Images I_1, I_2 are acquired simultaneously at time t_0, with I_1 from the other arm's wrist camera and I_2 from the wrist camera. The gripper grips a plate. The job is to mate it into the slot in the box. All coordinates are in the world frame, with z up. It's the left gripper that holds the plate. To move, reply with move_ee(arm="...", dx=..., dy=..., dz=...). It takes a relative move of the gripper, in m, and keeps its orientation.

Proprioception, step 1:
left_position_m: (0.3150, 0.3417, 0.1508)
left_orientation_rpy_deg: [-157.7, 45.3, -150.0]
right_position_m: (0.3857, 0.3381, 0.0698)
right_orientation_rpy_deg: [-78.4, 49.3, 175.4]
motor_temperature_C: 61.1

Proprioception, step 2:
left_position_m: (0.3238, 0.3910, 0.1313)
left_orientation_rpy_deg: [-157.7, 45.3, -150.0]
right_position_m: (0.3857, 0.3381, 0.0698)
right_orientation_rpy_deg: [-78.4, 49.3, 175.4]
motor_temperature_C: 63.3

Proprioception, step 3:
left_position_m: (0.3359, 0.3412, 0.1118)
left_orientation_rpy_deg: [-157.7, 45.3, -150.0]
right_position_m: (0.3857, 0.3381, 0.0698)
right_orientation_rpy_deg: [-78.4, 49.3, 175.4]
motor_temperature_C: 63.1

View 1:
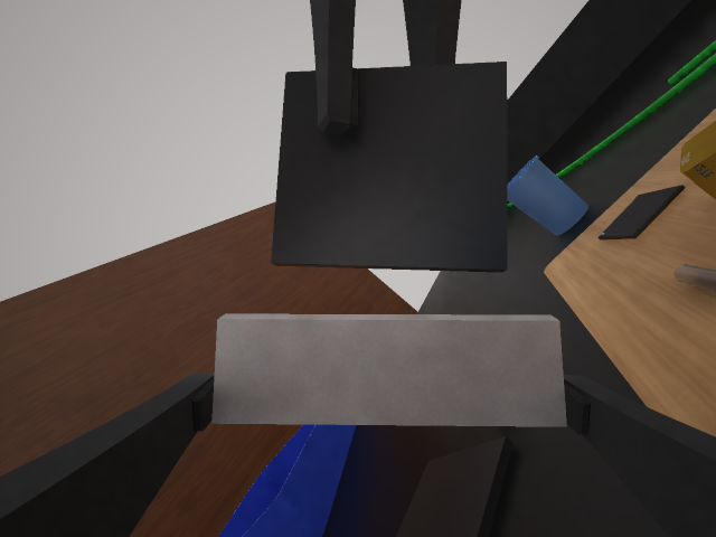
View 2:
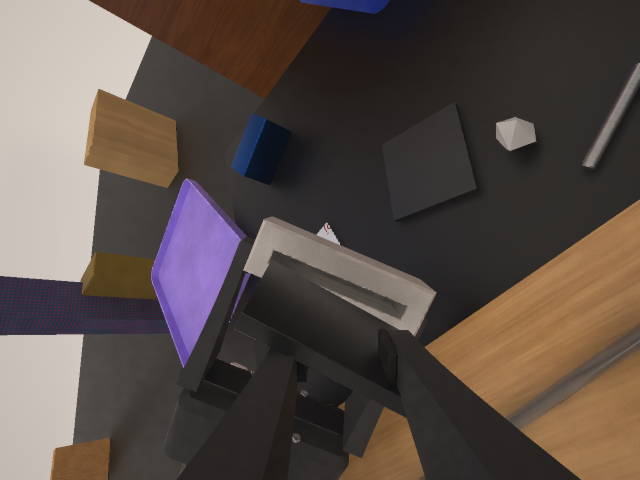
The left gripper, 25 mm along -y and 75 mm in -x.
move_ee(arm="left", dx=-0.0750, dy=-0.0250, dz=0.0000)
